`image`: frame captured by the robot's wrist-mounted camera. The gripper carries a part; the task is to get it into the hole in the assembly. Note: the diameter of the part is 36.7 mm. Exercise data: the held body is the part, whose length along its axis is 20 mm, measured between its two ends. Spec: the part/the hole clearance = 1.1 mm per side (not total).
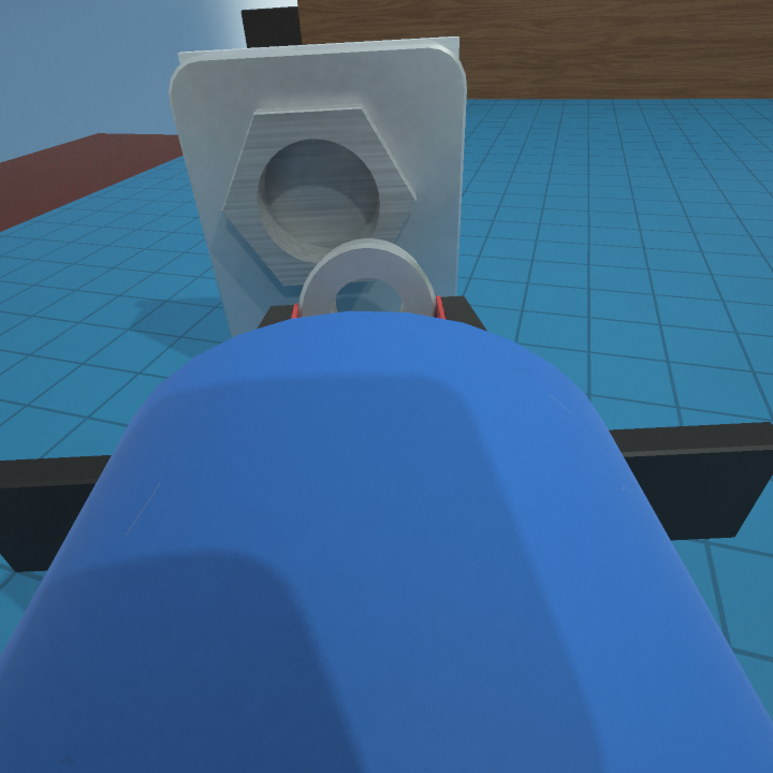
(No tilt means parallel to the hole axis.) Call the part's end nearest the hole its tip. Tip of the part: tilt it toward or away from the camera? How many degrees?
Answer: Toward, 17°
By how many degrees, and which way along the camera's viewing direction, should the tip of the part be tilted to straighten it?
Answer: 17° toward the camera
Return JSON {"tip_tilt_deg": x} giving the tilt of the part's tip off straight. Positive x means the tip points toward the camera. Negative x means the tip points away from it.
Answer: {"tip_tilt_deg": -17}
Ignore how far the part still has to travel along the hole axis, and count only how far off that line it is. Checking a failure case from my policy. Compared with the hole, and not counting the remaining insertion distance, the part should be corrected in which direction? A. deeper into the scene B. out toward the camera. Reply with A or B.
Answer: B
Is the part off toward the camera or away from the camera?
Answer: away from the camera
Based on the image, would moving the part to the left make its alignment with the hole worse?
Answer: No
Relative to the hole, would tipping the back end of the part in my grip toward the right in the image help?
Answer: Yes
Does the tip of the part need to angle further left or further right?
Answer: Further left
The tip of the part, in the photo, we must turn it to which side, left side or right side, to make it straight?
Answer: left
